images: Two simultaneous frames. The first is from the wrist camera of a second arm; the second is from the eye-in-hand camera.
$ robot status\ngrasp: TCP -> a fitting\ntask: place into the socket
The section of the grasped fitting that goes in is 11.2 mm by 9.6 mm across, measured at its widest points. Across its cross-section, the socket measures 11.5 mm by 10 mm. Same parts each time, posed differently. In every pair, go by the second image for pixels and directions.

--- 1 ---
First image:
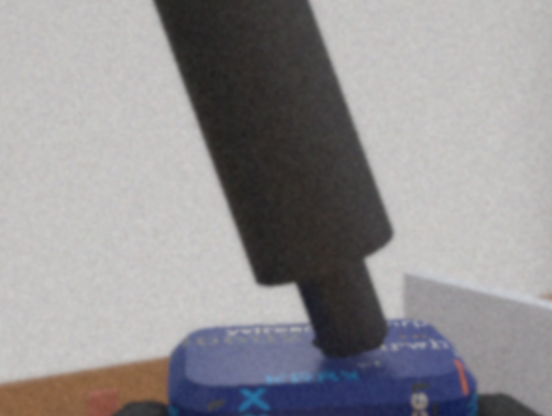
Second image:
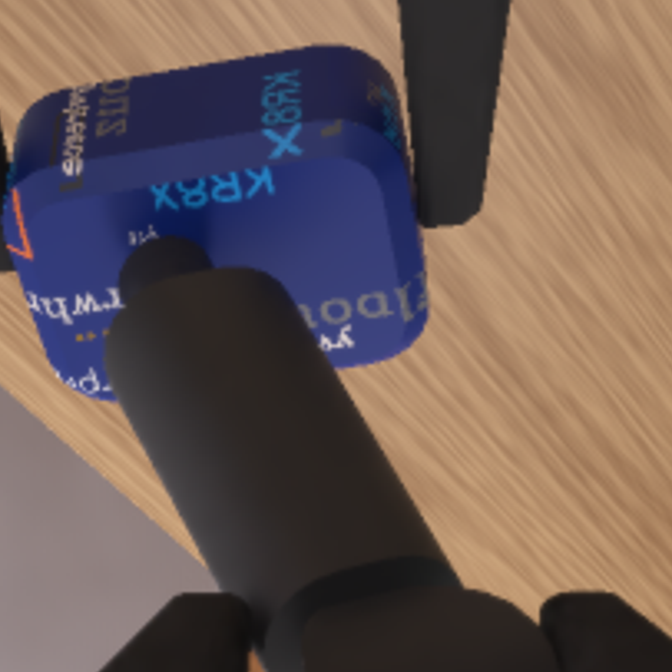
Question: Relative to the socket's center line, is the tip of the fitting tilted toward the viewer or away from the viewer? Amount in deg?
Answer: Away, 7°
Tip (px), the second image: (163, 277)

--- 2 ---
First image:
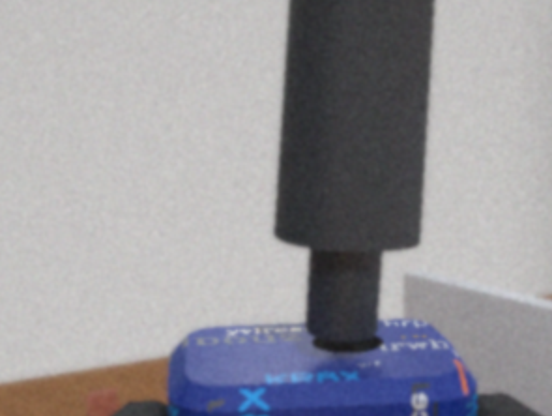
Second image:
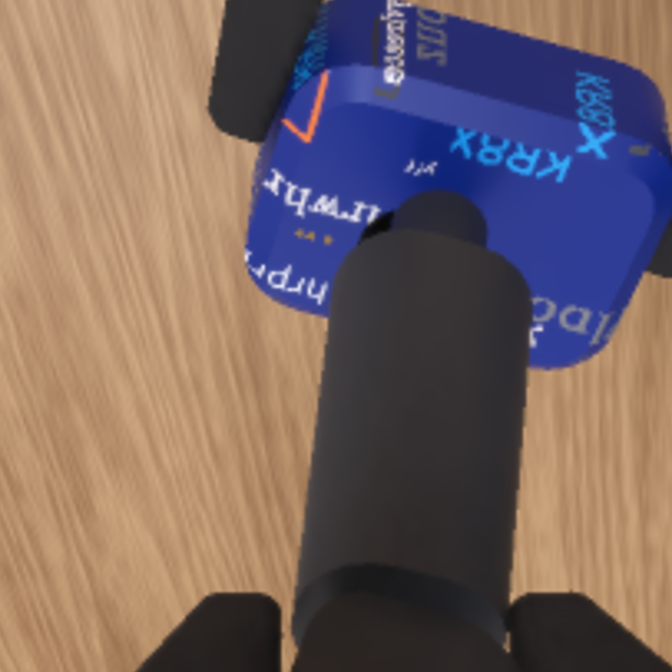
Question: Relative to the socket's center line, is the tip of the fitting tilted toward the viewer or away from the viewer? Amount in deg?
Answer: Away, 1°
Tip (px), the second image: (439, 229)

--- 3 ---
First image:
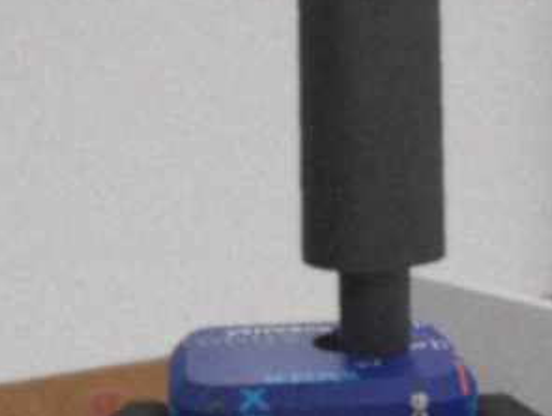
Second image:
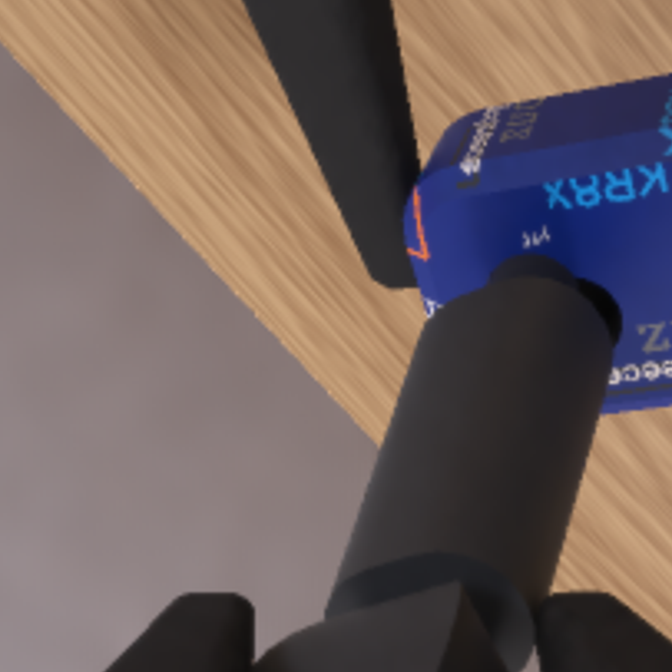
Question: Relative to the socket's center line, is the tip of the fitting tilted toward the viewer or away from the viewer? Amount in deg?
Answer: Away, 1°
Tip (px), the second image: (533, 294)
